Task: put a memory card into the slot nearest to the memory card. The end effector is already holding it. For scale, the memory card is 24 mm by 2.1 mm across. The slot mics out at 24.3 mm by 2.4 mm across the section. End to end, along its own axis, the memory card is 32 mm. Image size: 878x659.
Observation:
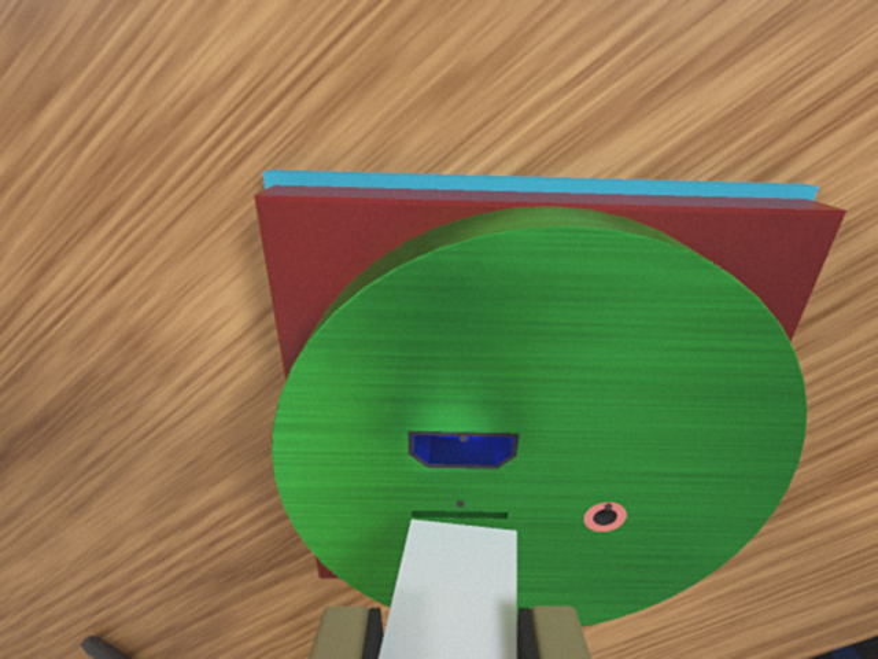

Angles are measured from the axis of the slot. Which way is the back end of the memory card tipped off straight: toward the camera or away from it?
The back end is tipped away from the camera.
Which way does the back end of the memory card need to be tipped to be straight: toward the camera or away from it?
The back end needs to be tipped toward the camera.
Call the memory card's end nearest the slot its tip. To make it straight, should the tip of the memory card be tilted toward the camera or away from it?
The tip should be tilted 2° away from the camera.
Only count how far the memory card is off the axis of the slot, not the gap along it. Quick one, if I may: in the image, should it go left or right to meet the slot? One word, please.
left
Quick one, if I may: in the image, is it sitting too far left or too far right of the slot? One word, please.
right
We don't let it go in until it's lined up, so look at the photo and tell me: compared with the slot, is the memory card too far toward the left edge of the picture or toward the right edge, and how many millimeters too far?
Toward the right edge, 0.8 mm
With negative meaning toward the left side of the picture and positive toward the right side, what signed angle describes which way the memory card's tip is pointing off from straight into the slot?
+7°
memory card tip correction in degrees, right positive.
-7
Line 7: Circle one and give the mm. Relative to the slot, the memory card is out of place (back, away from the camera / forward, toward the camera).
Forward, toward the camera, 5.6 mm
